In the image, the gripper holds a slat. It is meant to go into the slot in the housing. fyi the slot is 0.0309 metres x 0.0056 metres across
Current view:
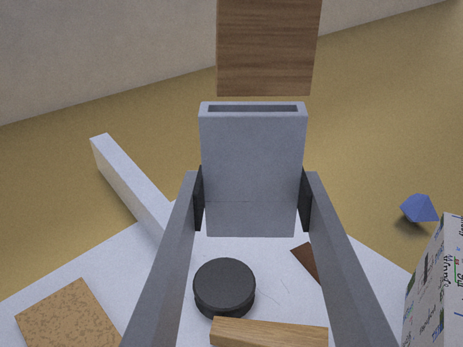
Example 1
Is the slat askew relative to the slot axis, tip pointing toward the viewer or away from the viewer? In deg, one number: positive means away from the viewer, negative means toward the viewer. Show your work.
If it were straight, the slat would be seen about 66° from end-on
It's seen about 76° from end-on
Its tail end leans 76 - 66 = 10° away from the viewer, so its tip points toward the viewer
=> -10
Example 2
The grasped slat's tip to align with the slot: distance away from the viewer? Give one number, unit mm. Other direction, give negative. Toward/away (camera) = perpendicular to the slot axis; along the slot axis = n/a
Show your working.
Tip at [262, 94], slot at [252, 108]
Gap along the axis ≈ 8.3 mm
Pushed straight in, it lands at [261, 118]
Its miss has a component of 9.7 px toward the viewer
Scale that way ≈ 1.34 px/mm
Offset = 9.7 / 1.34 = 7.2 mm
=> 7.2
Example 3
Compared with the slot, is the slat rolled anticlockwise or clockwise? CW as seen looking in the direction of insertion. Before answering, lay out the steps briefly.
Across its tip, its midline runs from [215, 95] to [307, 94]
Matched to the slot, that would run from [215, 92] to [309, 96]
So it's rolled about 11° anticlockwise
=> Anticlockwise
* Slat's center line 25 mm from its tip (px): [269, 8]
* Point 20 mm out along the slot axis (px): [253, 50]
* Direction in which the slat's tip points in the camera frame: [-0.04, 0.89, 0.45]
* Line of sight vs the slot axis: 64°
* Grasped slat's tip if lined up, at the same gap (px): [253, 85]
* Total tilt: 10°
